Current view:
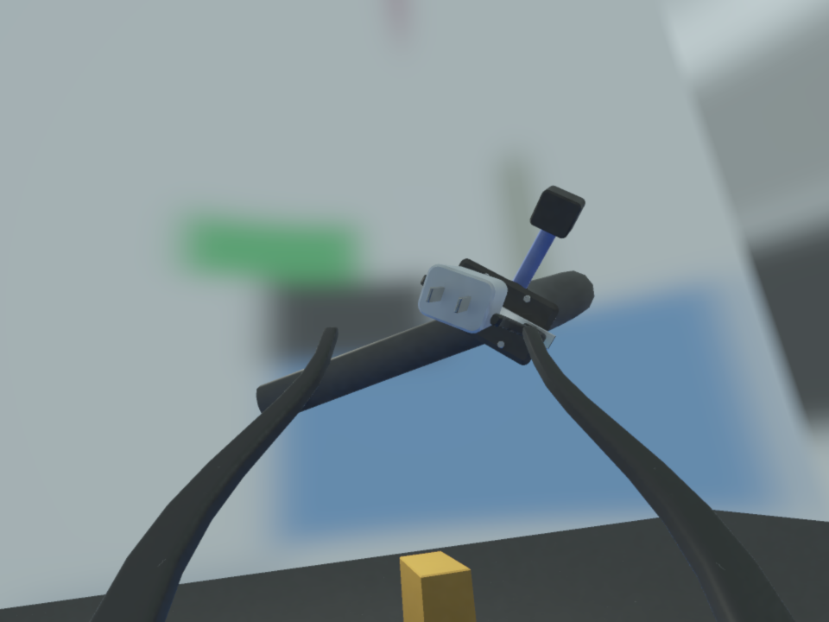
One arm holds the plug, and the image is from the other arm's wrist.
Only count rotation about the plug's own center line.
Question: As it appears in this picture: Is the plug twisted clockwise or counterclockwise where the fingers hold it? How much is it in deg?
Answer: Counterclockwise, 9°
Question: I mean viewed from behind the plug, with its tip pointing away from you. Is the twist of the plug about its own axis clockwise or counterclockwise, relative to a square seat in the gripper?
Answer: Clockwise
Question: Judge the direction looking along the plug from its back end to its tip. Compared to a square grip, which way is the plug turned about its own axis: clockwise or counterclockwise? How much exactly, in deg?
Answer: Clockwise, 9°
